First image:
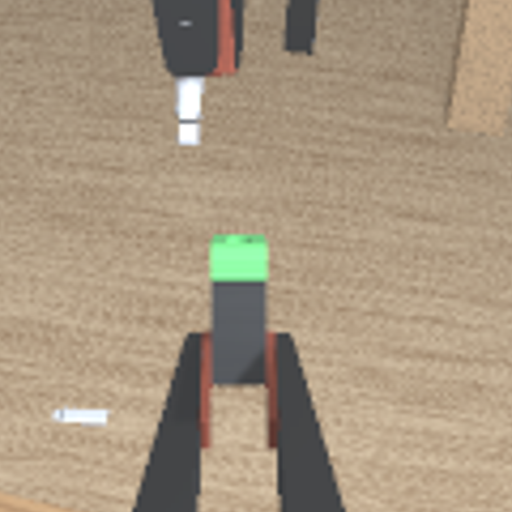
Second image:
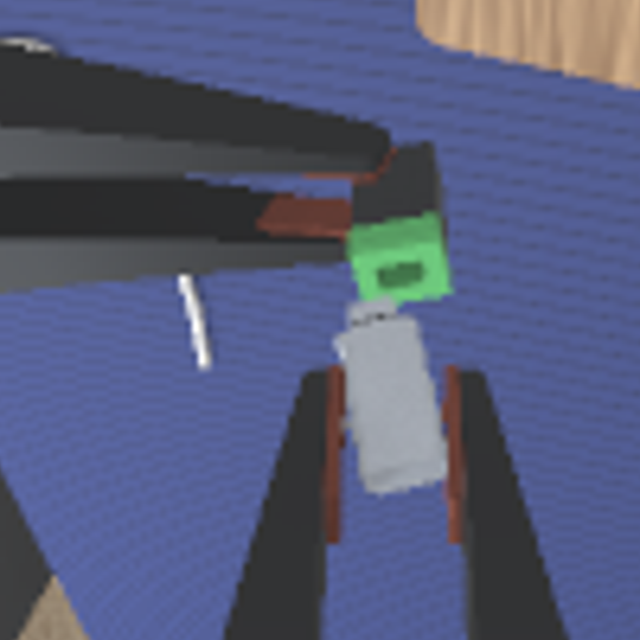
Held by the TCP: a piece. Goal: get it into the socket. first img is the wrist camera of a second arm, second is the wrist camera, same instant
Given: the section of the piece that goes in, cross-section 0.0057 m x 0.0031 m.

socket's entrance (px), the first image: (238, 239)
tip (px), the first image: (188, 144)
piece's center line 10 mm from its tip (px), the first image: (189, 84)
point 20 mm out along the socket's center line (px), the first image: (238, 120)
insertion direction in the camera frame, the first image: [0.00, 0.96, 0.26]
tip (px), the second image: (372, 309)
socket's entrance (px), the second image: (401, 275)
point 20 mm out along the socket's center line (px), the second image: (404, 378)
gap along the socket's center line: 16.1 mm
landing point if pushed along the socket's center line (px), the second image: (371, 228)
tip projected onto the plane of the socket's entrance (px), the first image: (189, 241)

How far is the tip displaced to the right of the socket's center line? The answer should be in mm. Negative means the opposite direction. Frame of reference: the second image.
-3.7

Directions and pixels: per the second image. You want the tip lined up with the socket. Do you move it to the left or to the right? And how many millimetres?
right, 3.7 mm

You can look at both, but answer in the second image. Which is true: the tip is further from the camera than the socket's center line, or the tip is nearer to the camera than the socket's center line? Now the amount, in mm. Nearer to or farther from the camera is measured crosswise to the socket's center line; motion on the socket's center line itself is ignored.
nearer, 7.7 mm

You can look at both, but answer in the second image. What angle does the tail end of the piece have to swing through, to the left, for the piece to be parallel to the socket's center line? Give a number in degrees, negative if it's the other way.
7

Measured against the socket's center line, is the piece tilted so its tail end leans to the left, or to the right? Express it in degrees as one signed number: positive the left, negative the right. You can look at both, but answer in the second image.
-7

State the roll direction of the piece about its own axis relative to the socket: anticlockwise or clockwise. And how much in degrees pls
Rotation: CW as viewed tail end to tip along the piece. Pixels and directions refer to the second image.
Can't tell exactly from this view: somewhere between 7° clockwise and 27° anticlockwise. A closer look or another angle would help.

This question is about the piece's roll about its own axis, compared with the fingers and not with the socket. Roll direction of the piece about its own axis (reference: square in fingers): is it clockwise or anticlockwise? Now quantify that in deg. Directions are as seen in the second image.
Can't tell exactly from this view: probably between 17° clockwise and 17° anticlockwise. A closer look or another angle would help.

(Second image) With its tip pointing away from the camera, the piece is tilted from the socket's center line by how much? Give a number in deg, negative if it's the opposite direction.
1
